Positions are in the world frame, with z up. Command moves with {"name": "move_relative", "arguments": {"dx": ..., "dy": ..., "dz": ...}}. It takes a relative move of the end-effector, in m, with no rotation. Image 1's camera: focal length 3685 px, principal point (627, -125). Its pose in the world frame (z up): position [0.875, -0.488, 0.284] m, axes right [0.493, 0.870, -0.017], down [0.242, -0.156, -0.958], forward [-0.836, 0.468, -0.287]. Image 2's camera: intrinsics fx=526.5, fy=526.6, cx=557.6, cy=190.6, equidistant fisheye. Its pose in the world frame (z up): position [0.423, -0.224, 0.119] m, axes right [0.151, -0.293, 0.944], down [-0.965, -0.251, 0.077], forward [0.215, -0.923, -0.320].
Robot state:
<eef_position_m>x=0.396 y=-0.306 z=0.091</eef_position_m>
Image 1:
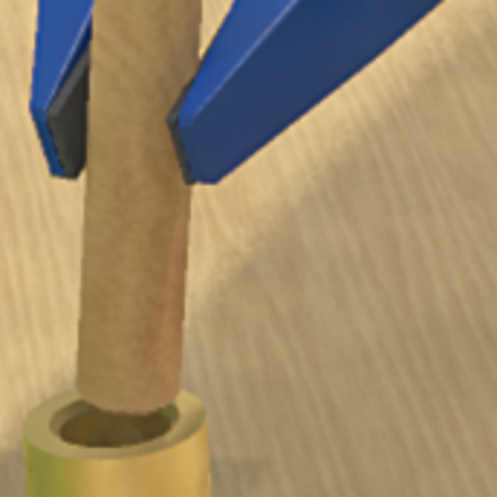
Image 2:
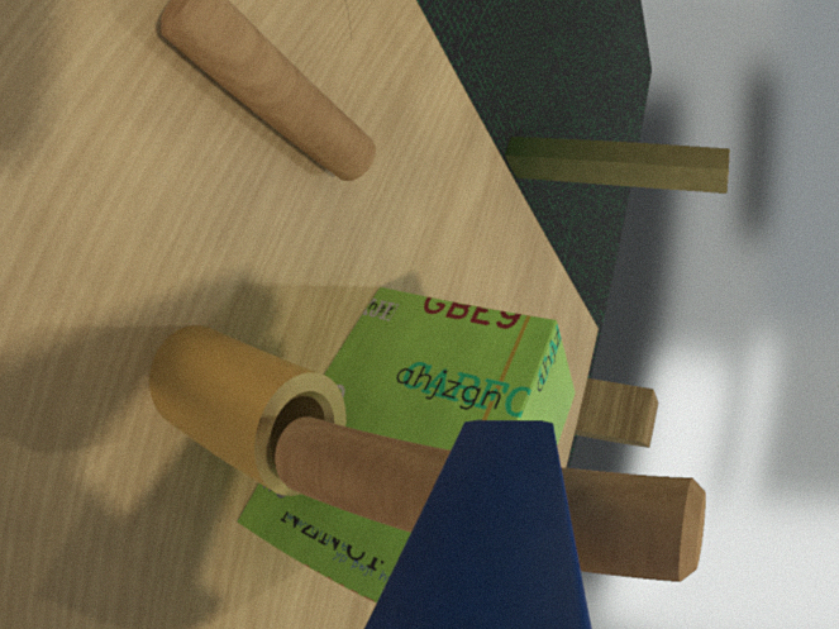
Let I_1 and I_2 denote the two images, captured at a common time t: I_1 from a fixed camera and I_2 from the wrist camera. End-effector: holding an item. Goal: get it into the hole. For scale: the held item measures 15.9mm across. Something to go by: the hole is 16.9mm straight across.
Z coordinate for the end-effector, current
0.091
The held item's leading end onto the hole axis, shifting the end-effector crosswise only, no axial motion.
{"name": "move_relative", "arguments": {"dx": 0.003, "dy": -0.003, "dz": 0.000}}
